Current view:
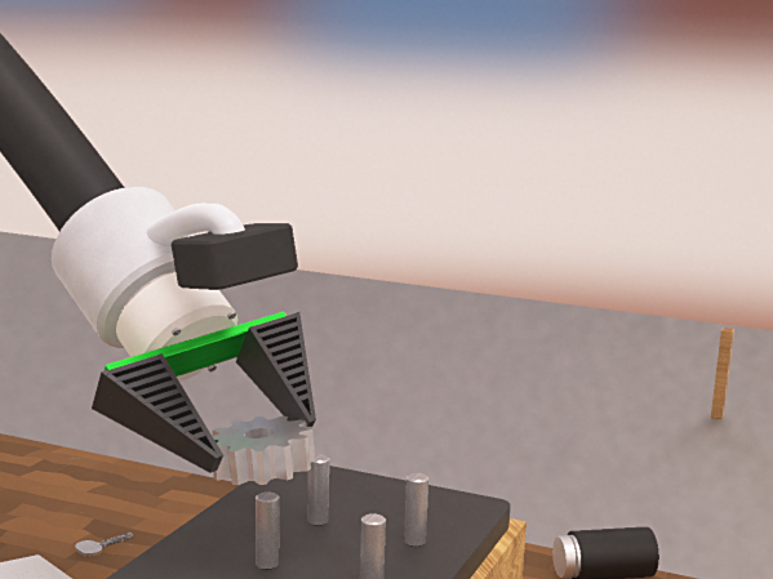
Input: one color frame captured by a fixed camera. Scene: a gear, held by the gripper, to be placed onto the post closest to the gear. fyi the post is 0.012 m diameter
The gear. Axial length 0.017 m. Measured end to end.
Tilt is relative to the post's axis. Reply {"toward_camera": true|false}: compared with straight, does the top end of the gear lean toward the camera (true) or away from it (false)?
{"toward_camera": false}
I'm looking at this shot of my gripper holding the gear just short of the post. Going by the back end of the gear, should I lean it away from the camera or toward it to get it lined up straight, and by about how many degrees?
Toward the camera, 2°
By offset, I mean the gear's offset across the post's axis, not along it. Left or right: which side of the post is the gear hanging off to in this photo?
left
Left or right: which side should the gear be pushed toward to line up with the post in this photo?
right
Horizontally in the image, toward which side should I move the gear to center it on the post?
The right.
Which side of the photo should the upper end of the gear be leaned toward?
The right.
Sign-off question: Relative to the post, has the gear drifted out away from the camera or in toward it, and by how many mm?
Out away from the camera, 5.9 mm
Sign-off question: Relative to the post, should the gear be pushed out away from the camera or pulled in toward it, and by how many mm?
In toward the camera, 5.9 mm
